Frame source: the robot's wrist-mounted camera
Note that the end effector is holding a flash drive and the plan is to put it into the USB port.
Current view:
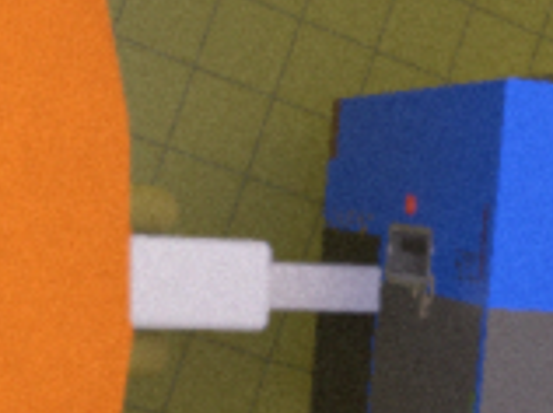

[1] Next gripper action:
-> Tilt the flash drive's tail end 7° away from the camera, pivoting on its tip. Twist it 3° clockwise, as seen from its tail end. Shift the flash drive 3.6 mm up in the image. Then slide it straight in.
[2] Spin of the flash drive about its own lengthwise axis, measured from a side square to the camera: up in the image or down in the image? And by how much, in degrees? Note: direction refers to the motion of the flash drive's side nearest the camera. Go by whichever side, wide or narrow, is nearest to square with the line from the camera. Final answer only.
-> down, 1°
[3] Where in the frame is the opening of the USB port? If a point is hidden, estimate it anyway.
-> (408, 255)
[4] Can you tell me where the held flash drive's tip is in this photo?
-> (356, 287)
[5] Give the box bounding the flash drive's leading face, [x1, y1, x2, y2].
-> [332, 263, 382, 312]
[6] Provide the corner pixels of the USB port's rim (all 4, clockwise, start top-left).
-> (391, 229), (430, 234), (426, 284), (387, 274)
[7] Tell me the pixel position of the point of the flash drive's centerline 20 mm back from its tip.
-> (163, 280)
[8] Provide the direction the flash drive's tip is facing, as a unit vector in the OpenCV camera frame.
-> [0.87, 0.04, 0.49]
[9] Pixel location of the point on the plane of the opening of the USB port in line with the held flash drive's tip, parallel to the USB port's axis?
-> (405, 290)
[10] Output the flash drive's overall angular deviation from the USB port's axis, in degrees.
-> 7°
